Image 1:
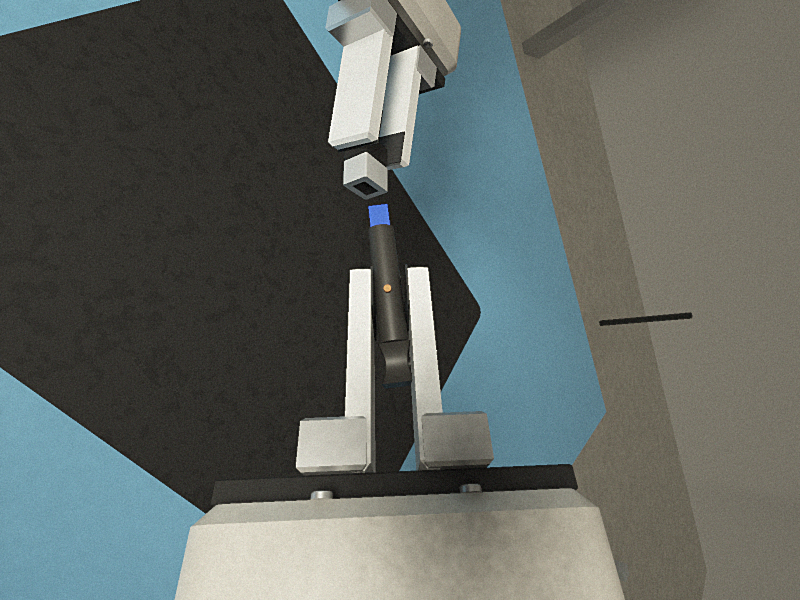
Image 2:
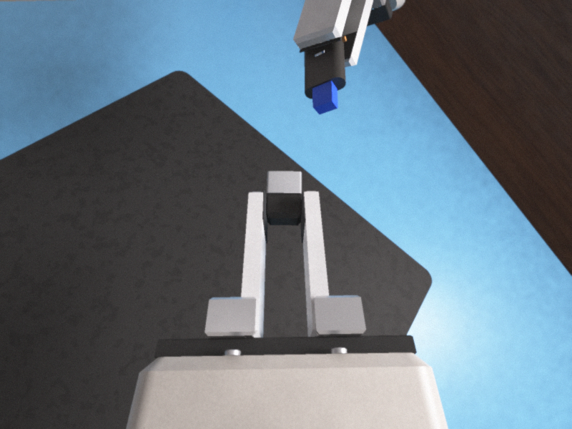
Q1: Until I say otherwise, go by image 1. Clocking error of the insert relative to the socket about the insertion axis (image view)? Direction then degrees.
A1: CW 32 deg
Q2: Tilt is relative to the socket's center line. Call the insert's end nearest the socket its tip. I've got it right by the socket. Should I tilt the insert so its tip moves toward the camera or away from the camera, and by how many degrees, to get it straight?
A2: Tip toward the camera, 5°
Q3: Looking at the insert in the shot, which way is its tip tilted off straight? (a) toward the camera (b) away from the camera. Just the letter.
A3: b
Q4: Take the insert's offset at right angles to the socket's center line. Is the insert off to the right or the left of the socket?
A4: It's off to the right.
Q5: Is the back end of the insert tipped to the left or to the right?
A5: right
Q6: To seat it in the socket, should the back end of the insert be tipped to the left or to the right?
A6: left
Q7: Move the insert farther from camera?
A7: Yes
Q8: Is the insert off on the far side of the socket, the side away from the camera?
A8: No
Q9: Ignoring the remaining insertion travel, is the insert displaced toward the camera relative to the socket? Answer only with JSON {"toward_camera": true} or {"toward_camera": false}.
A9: {"toward_camera": true}
